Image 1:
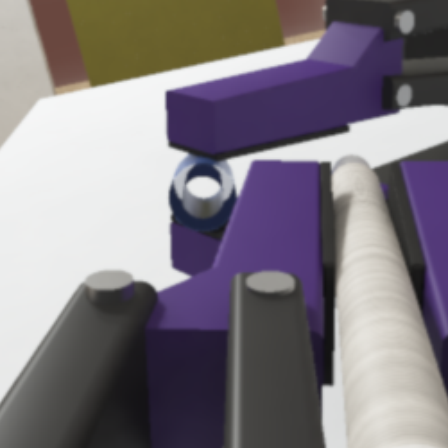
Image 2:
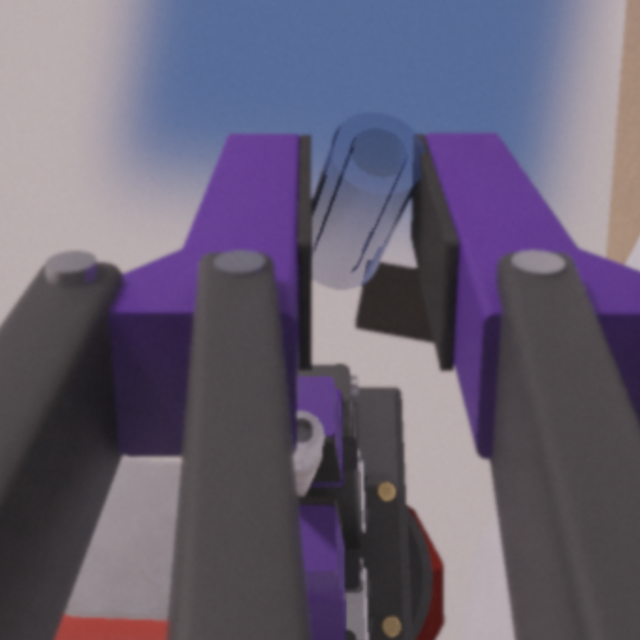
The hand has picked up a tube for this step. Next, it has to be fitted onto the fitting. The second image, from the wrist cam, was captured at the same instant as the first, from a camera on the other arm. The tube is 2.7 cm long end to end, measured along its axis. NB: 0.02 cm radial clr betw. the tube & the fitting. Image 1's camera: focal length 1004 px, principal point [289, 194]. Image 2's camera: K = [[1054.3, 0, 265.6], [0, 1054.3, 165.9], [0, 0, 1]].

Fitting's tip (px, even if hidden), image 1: [350, 170]
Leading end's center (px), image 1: [202, 197]
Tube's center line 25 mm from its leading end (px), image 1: [203, 181]
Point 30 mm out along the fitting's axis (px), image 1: [345, 141]
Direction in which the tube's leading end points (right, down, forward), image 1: [0.08, 0.13, -0.99]
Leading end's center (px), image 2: [337, 253]
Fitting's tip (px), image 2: [301, 430]
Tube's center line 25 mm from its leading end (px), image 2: [374, 162]
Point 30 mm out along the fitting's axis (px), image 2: [320, 371]
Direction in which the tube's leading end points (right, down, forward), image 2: [-0.13, 0.52, 0.84]
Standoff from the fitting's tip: 0.9 mm
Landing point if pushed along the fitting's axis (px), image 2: [336, 255]
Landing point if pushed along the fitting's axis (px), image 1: [202, 198]
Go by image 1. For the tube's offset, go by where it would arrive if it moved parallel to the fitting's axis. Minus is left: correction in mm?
25.3 mm
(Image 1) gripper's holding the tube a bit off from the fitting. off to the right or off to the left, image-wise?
to the left
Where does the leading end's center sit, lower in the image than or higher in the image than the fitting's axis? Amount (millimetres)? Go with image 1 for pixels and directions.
Lower, 5.0 mm
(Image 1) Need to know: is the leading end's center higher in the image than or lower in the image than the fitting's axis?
Lower
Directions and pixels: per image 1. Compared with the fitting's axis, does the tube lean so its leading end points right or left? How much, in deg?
Right, 6°
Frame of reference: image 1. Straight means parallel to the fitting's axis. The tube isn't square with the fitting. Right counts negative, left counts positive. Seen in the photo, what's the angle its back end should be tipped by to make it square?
-6°
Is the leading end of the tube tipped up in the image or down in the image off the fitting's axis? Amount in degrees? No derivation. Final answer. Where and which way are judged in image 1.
Up, 5°
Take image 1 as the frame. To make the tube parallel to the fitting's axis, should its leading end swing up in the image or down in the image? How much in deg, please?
Down, 5°
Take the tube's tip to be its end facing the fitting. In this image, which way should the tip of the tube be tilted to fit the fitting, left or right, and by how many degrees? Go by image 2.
Right, 3 degrees
